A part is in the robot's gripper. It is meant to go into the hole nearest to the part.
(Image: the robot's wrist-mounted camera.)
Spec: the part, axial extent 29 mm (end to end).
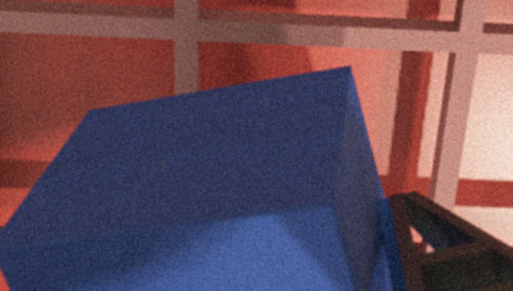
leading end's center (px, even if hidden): (252, 200)
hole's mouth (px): (318, 157)
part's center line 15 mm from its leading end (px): (231, 275)
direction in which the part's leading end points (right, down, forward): [0.13, -0.37, 0.92]
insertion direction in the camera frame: [-0.01, -0.37, 0.93]

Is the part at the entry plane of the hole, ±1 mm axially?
no
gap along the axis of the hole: 10.9 mm
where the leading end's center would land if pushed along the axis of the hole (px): (255, 157)

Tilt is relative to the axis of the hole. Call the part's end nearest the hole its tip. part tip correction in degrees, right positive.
-8

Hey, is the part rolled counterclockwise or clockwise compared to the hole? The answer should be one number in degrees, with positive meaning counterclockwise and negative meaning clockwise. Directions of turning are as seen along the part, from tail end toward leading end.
18

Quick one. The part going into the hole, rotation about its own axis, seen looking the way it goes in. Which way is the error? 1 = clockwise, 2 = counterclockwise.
2

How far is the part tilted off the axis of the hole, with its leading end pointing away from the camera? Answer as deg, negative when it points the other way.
0

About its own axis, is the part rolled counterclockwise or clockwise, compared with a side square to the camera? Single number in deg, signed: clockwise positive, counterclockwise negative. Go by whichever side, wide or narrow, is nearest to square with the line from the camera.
-29

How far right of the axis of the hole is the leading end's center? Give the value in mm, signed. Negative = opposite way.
-9.8

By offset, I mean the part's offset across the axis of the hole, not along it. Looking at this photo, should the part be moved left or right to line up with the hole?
It should be moved right.
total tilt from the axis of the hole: 8°
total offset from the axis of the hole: 9.8 mm
